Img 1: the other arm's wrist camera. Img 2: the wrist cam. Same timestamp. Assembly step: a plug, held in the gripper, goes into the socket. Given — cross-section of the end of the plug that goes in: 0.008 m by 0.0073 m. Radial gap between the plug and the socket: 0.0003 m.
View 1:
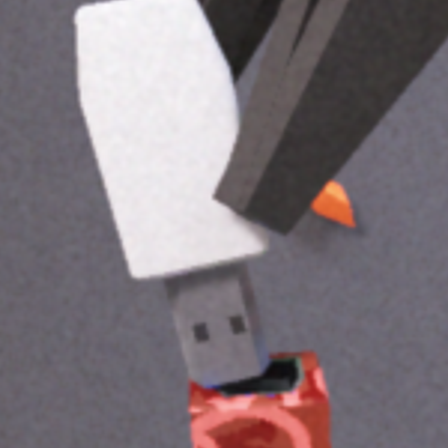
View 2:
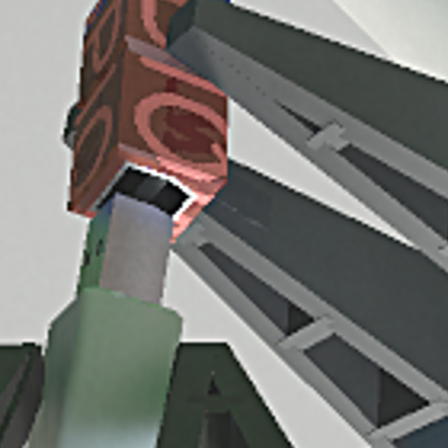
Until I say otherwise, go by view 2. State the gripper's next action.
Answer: Swing the plug's back end 5° right and 8° towards the camera, pivoting on its tip. Twist it 2° clockwise, as seen from its back end. Shift the plug 1 mm right and 2 mm towards the camera. Then guide it straight in.
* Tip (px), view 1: [230, 370]
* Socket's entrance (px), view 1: [256, 377]
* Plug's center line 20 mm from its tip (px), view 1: [178, 168]
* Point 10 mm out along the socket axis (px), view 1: [249, 281]
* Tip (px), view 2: [133, 217]
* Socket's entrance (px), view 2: [145, 198]
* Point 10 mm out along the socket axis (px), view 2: [141, 277]
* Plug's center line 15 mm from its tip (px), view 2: [112, 343]
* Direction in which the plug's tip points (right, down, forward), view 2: [0.11, -0.92, 0.38]
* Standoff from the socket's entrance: 1 mm
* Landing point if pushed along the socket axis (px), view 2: [134, 210]
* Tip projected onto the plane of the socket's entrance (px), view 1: [231, 378]
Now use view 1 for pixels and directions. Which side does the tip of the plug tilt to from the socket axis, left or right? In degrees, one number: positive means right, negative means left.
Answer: 9
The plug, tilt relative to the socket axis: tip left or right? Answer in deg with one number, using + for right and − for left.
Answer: 9
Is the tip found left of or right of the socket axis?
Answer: Left
